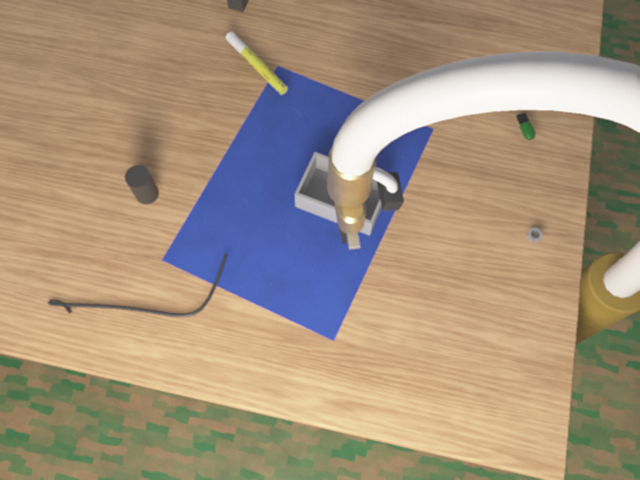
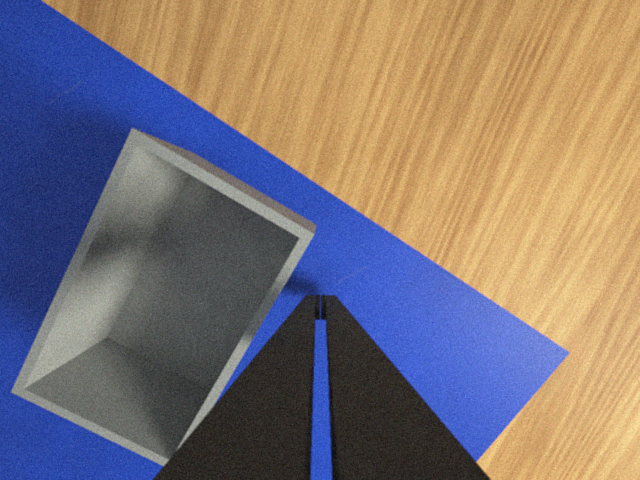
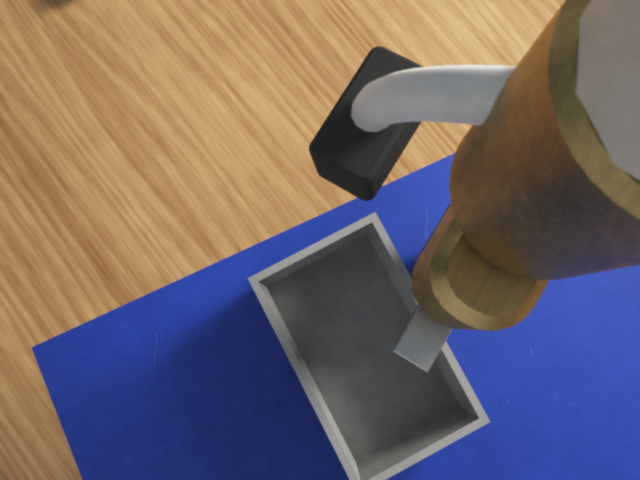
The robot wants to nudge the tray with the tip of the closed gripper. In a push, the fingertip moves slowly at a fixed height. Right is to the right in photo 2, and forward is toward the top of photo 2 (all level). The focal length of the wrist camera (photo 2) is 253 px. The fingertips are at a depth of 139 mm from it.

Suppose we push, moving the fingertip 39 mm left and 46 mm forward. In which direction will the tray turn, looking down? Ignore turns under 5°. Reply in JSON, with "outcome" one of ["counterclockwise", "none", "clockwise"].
{"outcome": "counterclockwise"}

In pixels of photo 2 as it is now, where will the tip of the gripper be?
[245, 214]

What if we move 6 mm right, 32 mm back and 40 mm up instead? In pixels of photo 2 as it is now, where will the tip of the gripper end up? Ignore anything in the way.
[334, 409]

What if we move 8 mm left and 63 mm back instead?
[307, 402]

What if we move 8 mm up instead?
[320, 304]

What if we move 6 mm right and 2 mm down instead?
[331, 297]

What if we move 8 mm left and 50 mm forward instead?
[305, 207]

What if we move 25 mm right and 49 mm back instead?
[363, 379]
